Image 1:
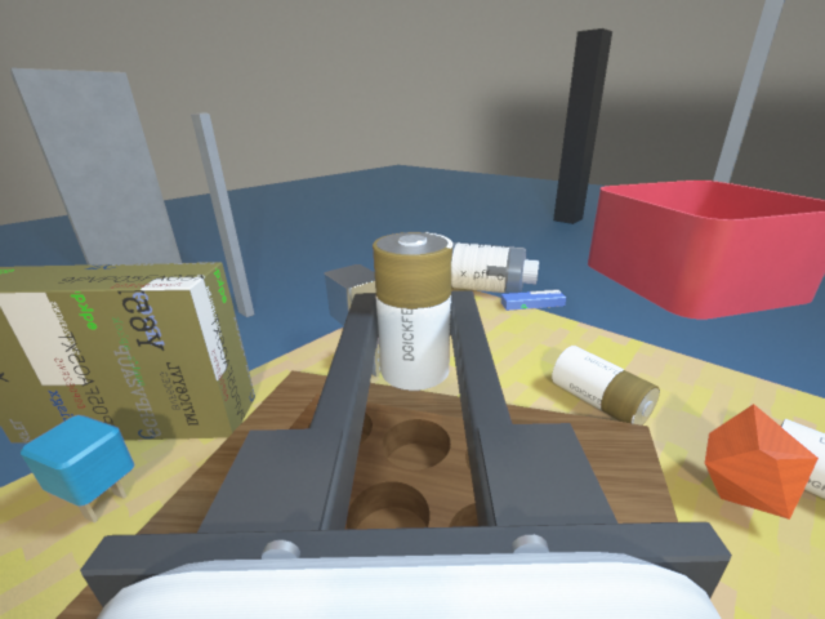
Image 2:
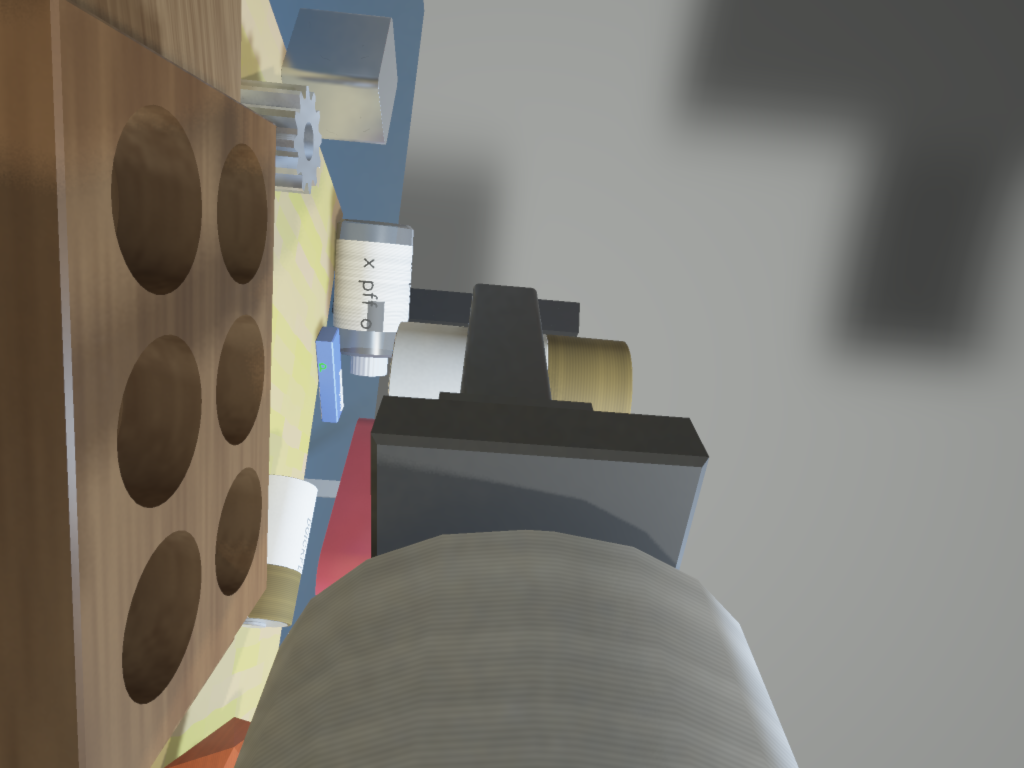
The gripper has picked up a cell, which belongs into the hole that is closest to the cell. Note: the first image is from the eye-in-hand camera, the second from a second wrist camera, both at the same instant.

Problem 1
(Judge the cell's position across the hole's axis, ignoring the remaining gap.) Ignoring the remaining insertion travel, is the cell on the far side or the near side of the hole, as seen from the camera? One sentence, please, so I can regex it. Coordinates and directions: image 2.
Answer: It is on the far side.

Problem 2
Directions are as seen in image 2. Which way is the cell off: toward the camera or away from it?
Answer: Away from the camera, 5 mm.

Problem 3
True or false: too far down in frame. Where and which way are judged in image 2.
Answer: False

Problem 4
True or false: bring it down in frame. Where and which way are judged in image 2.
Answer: True
